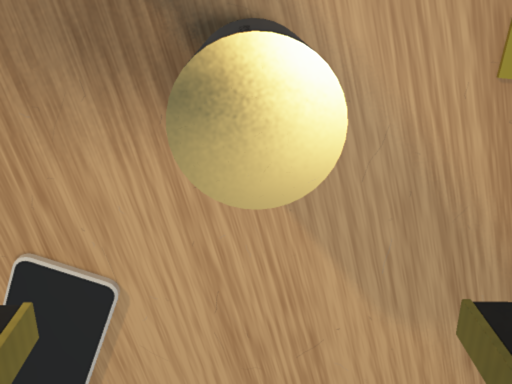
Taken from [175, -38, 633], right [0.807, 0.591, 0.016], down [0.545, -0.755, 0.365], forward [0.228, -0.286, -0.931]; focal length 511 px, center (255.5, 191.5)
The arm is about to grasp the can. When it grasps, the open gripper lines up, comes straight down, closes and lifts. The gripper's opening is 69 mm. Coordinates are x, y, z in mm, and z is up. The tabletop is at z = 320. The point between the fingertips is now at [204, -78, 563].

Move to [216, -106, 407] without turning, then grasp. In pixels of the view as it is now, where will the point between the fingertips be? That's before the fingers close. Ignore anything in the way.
[231, 172]

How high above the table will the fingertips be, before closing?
87 mm

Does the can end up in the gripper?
No.
